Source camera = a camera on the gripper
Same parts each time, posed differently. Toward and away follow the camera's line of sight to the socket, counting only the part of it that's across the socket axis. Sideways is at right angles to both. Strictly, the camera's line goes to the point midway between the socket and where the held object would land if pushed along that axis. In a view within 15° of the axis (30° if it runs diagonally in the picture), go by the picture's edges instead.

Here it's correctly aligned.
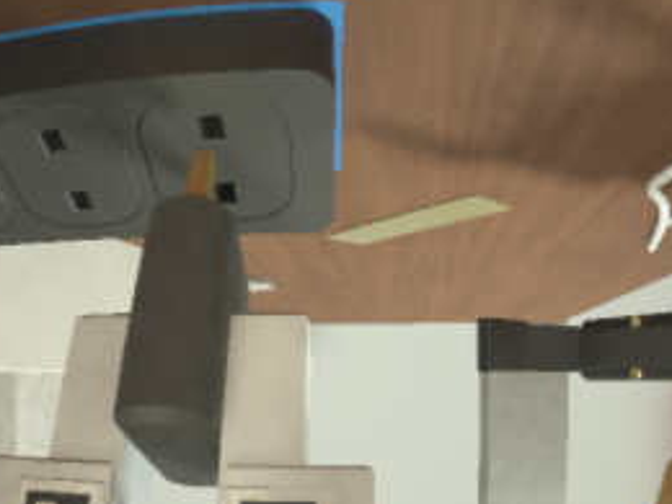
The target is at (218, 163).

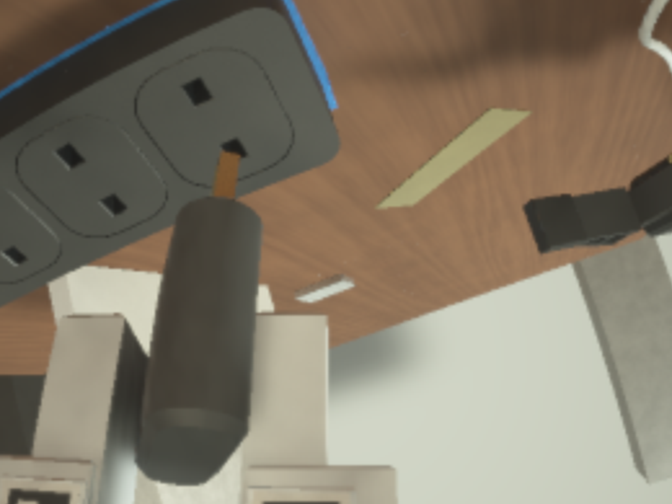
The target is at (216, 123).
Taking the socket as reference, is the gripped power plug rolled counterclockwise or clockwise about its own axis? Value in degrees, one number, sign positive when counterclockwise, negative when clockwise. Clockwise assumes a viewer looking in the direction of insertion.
-39
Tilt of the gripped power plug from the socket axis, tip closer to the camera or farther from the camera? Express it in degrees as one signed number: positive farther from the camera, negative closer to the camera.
-5
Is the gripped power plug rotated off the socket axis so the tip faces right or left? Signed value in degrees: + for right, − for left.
10
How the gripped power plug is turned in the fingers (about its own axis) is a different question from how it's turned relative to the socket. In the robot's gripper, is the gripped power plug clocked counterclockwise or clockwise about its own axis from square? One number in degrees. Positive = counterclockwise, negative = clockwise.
-21

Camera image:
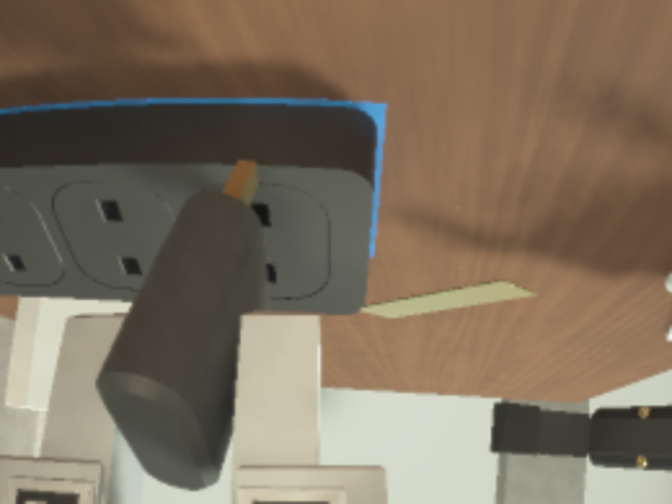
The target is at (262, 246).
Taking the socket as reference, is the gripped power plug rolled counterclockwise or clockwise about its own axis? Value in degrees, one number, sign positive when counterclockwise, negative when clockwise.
0
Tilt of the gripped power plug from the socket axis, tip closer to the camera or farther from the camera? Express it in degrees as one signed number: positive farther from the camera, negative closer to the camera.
0
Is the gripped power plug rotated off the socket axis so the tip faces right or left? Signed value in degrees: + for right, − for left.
7
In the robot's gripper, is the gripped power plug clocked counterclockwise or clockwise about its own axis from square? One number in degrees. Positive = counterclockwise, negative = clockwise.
-1

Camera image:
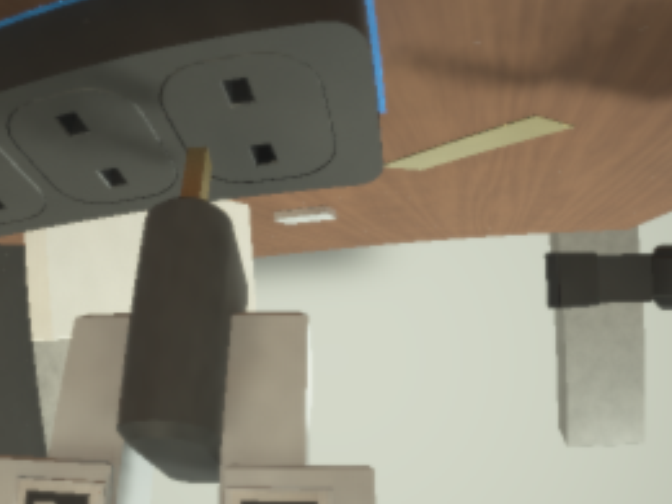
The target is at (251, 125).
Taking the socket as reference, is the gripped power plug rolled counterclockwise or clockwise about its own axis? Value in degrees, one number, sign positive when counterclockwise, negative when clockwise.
-8
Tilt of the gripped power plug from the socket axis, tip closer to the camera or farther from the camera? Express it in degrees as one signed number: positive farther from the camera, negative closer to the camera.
4
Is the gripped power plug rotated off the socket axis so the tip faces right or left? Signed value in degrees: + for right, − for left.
1
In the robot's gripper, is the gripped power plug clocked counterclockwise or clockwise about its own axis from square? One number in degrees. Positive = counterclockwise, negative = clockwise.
0

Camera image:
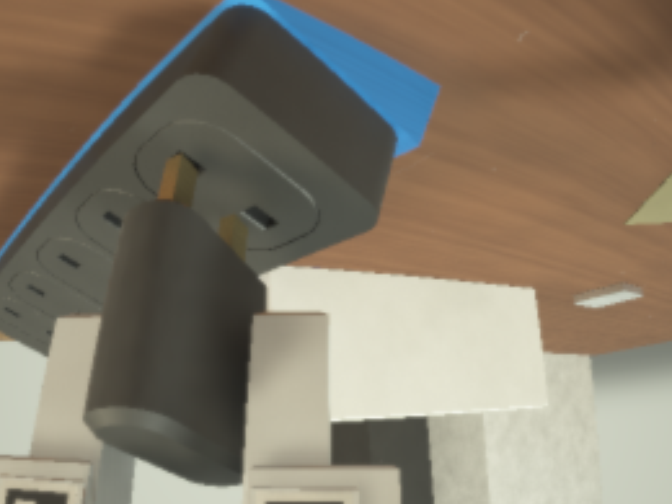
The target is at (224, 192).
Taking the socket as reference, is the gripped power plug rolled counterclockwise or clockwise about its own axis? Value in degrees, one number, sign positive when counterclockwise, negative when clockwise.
-22
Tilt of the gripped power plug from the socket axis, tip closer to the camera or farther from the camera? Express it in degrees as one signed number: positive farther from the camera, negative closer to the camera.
7
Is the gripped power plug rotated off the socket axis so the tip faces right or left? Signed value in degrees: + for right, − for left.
-12
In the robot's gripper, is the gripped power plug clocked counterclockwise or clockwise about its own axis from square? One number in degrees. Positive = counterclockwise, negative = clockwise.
23

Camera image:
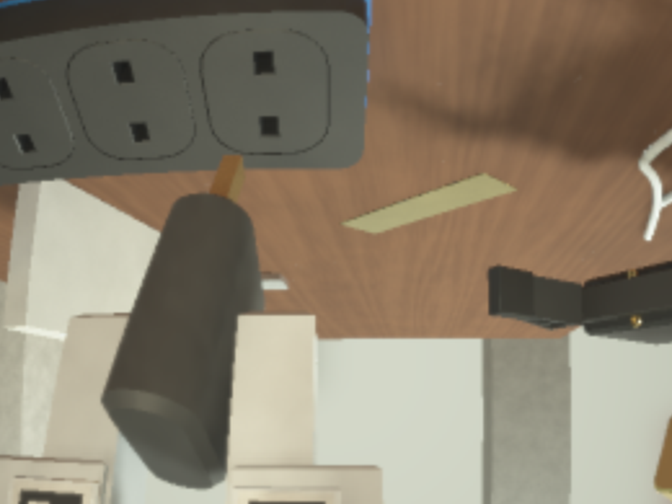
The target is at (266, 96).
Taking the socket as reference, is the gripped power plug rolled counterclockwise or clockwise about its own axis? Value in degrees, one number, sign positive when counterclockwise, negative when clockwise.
0
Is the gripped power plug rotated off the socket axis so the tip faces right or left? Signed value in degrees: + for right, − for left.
7
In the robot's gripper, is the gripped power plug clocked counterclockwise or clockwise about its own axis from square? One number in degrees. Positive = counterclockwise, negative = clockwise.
0

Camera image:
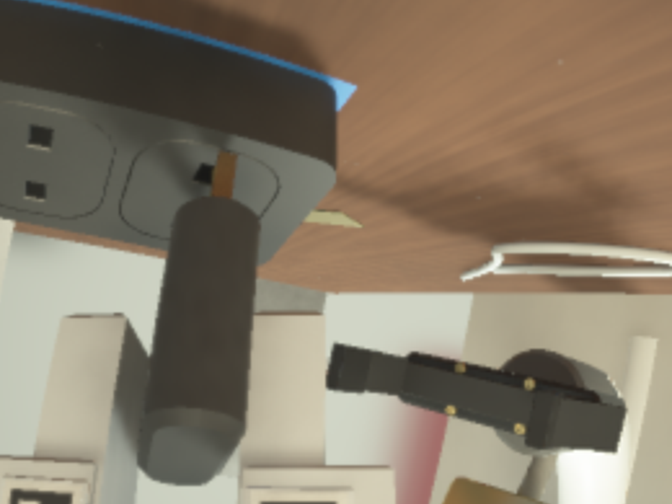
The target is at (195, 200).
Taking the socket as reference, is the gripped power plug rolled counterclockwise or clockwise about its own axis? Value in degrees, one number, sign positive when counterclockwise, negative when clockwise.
7
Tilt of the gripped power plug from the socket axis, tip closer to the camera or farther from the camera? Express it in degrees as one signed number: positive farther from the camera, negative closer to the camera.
7
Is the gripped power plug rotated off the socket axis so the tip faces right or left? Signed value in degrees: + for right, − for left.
1
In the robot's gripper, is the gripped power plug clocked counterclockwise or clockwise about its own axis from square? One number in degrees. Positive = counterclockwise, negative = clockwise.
-19

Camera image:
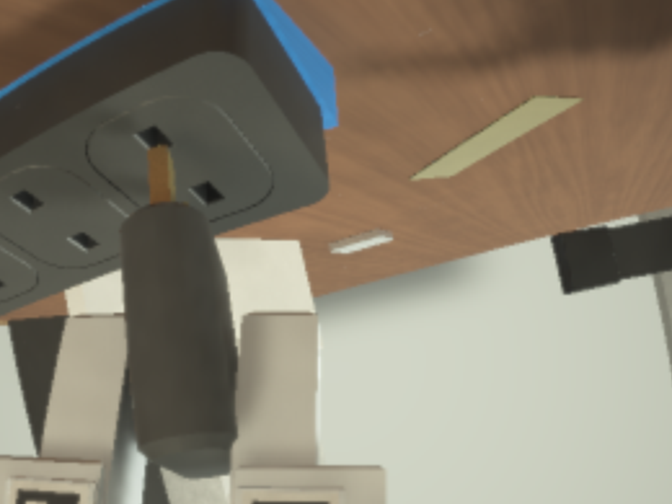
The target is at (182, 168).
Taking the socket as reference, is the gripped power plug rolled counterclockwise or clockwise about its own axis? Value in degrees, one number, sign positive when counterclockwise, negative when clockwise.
-21
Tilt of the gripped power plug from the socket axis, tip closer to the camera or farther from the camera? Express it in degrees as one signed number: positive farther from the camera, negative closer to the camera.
-4
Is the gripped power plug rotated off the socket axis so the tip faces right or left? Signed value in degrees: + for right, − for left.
-7
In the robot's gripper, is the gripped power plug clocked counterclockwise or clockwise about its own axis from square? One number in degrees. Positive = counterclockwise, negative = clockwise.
-1
